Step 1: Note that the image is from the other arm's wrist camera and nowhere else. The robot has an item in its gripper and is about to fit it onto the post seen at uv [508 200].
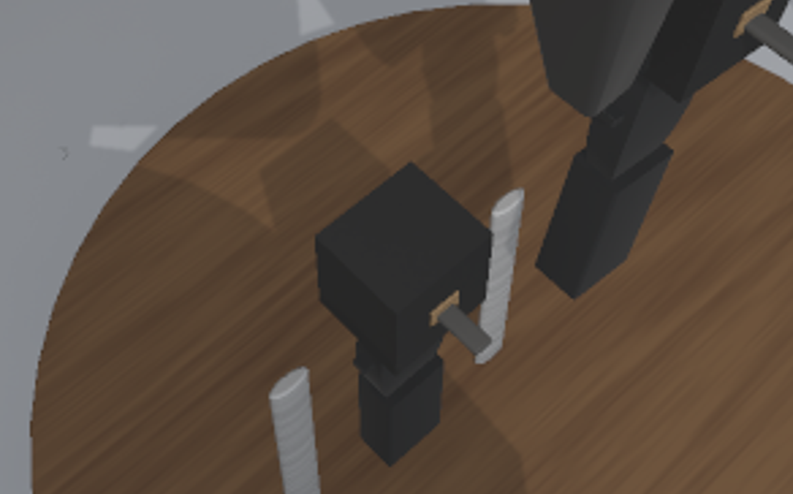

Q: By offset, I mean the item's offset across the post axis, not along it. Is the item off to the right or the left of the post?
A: It's off to the right.
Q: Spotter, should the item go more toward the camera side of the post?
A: No
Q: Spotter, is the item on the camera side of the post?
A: Yes
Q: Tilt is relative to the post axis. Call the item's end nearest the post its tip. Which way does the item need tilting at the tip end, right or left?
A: Right
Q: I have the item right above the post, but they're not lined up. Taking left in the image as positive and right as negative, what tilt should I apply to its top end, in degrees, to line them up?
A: 6.3°
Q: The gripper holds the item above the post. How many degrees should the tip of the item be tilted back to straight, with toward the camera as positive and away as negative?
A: -8.4°
